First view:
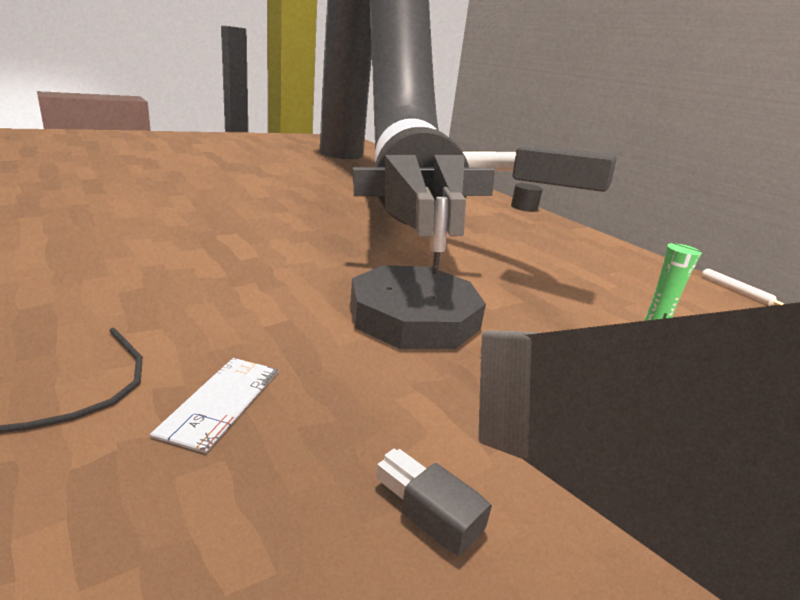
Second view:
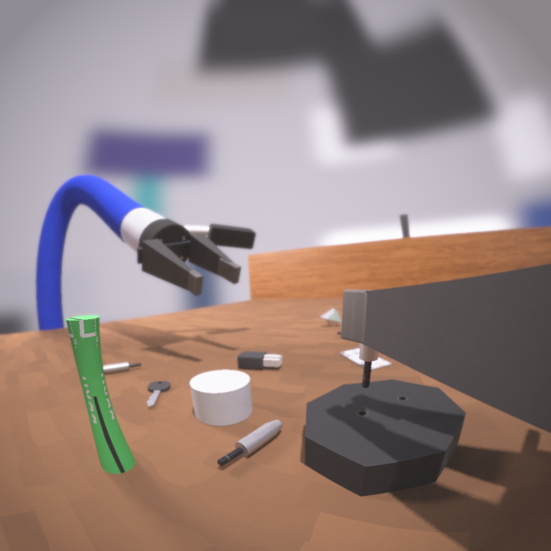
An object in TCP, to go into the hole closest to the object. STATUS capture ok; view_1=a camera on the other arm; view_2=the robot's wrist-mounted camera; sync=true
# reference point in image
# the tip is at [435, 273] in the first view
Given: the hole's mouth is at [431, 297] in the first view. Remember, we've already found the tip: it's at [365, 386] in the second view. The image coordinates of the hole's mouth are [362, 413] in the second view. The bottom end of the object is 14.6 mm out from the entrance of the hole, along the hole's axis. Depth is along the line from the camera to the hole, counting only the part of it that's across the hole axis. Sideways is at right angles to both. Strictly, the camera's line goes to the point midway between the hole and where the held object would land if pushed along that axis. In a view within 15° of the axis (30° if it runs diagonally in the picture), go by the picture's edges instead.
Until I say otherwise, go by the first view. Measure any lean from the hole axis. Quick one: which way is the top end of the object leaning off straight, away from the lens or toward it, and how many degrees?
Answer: Away from the lens, 2°
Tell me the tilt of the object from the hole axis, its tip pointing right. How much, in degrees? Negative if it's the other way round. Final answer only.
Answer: 3
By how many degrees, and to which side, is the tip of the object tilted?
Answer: 3° to the right
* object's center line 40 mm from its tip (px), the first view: [441, 203]
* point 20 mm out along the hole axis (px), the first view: [436, 265]
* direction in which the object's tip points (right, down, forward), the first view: [-0.06, 0.92, 0.40]
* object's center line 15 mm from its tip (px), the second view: [368, 356]
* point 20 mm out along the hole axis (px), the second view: [364, 375]
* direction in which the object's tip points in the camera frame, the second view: [-0.01, 1.00, 0.00]
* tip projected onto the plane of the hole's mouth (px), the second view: [363, 413]
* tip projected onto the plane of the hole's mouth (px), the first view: [431, 296]
